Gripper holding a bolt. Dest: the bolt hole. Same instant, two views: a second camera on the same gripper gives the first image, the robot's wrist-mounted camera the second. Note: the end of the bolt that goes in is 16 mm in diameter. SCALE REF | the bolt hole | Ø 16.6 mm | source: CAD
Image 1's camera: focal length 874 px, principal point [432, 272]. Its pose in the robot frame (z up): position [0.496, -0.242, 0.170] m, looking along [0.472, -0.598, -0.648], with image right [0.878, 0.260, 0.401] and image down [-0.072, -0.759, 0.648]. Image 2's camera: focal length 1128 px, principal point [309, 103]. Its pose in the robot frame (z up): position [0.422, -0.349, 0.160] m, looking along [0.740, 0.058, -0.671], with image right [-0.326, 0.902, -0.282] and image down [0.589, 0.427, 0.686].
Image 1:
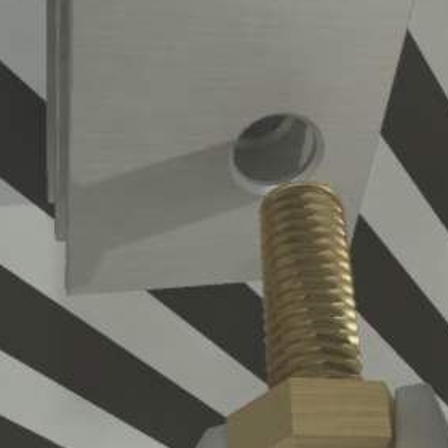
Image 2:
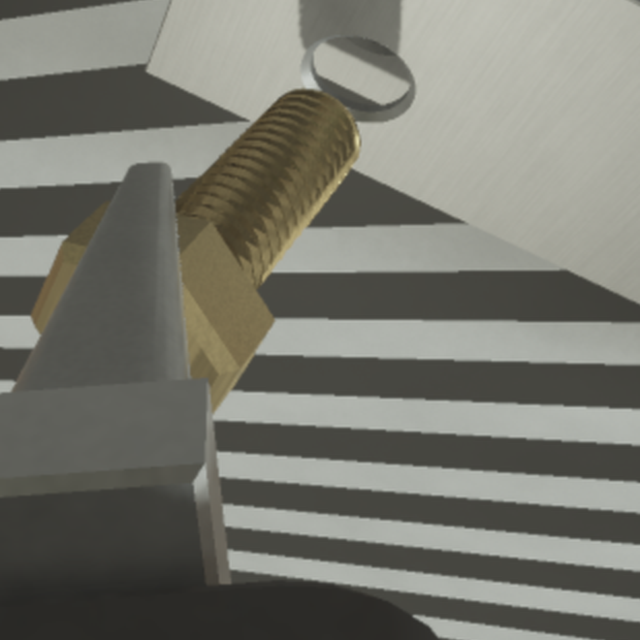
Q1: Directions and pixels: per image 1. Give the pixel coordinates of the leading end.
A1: [301, 206]
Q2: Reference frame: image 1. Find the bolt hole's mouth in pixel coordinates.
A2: [277, 155]
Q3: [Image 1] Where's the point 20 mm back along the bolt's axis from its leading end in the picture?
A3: [308, 293]
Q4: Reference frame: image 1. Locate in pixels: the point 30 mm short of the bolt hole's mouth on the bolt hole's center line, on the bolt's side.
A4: [327, 253]
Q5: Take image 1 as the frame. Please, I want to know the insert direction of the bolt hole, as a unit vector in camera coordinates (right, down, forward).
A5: [-0.40, -0.65, 0.65]
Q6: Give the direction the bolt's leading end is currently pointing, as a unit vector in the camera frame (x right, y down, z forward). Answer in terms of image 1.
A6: [-0.15, -0.80, 0.58]
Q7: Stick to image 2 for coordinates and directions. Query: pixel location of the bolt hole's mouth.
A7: [357, 80]
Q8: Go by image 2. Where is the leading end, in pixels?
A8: [315, 131]
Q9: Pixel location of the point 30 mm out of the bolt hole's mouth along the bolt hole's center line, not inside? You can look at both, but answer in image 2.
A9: [304, 221]
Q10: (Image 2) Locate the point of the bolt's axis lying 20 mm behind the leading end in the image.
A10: [257, 197]
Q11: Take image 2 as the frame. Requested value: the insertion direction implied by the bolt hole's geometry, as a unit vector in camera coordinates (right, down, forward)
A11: [0.28, -0.69, 0.67]
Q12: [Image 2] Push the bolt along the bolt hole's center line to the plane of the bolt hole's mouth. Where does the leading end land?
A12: [336, 78]
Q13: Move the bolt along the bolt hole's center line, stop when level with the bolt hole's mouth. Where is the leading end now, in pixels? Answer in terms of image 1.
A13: [282, 168]
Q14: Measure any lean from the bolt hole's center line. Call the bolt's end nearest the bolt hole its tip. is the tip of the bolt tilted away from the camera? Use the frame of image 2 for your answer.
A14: yes
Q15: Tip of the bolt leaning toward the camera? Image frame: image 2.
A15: No
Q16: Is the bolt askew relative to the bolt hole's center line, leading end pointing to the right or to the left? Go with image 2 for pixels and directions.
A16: right
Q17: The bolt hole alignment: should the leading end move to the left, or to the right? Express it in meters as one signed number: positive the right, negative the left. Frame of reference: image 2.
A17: +0.003
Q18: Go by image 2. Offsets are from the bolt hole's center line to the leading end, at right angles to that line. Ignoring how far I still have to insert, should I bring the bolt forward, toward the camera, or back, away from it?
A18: I should bring it forward.
